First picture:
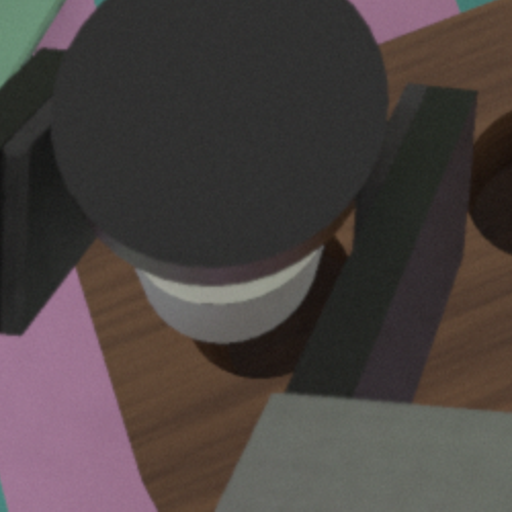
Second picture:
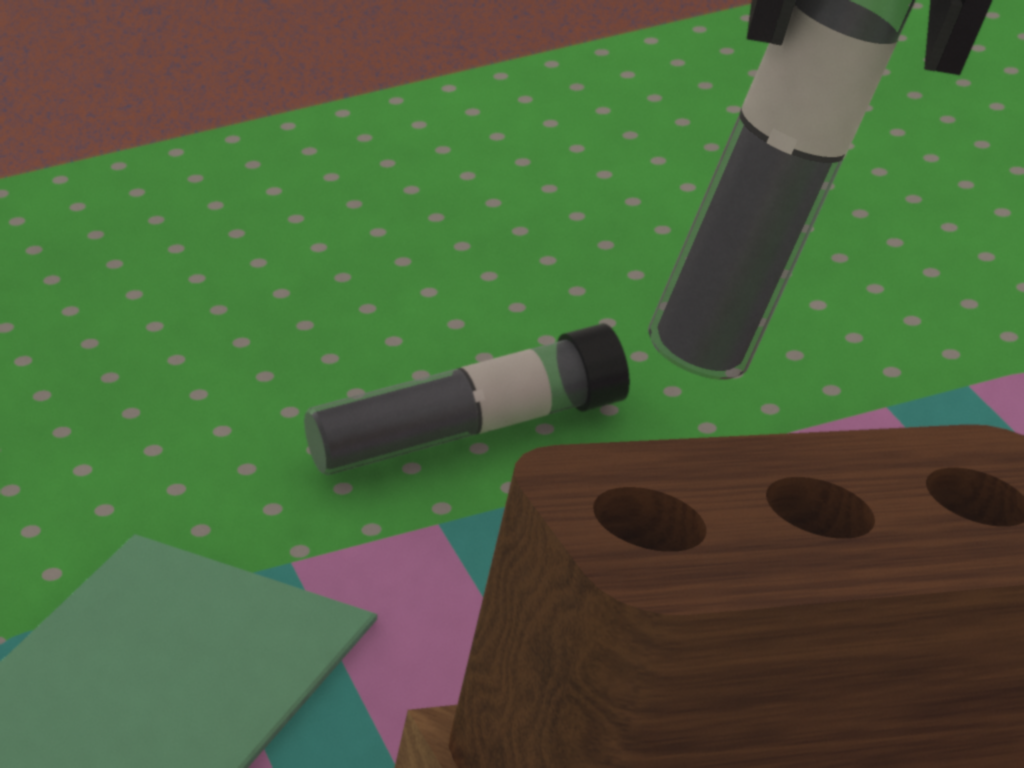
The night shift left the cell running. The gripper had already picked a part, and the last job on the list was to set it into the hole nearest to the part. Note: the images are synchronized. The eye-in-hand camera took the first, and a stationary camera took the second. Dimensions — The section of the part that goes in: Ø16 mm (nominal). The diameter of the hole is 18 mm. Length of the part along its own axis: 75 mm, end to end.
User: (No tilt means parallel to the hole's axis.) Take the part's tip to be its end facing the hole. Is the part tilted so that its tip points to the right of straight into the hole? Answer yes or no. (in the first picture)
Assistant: no
